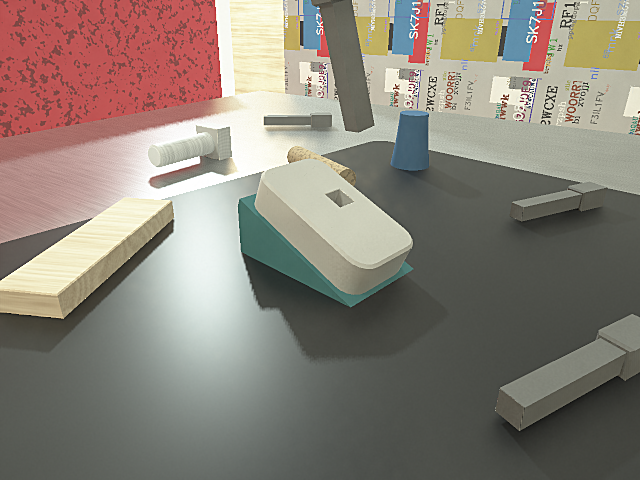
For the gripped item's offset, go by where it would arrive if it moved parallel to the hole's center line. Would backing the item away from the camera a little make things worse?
Yes
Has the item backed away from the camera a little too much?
Yes
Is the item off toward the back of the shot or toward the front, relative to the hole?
Toward the back
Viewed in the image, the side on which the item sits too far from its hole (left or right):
Left
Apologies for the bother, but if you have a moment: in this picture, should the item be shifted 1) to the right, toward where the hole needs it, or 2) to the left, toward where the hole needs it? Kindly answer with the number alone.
1
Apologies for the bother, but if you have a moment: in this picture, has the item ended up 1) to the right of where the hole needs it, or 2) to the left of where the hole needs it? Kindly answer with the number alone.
2
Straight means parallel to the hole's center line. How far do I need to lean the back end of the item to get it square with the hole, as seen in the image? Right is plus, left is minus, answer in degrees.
31.5°
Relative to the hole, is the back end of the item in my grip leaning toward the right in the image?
No
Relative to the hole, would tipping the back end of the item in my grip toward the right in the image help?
Yes
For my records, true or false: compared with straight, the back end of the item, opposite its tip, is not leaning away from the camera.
False
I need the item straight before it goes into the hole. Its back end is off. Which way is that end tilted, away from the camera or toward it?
Away from the camera.
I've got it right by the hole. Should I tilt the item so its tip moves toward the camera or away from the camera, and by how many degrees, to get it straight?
Tip away from the camera, 6.6°
